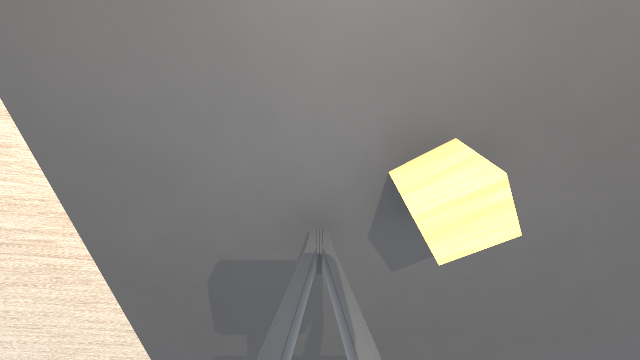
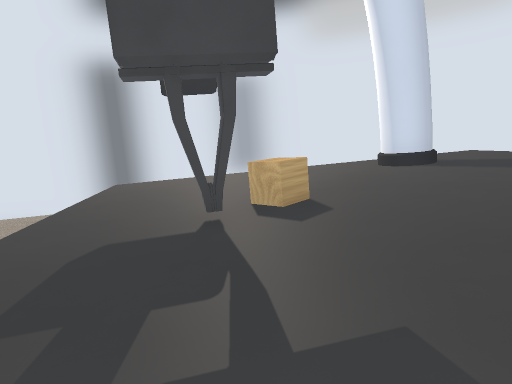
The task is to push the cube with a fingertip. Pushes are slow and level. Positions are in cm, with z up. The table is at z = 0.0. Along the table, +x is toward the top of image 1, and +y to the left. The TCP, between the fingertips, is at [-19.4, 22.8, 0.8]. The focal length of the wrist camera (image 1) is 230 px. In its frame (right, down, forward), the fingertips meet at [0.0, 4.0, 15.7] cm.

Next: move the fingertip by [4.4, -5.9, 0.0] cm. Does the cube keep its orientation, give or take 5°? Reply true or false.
false

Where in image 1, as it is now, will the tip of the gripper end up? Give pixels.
[420, 183]

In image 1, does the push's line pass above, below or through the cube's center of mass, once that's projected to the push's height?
Above it

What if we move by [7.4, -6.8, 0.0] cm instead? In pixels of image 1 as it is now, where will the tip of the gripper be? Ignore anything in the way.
[451, 133]

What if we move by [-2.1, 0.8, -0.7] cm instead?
[308, 253]
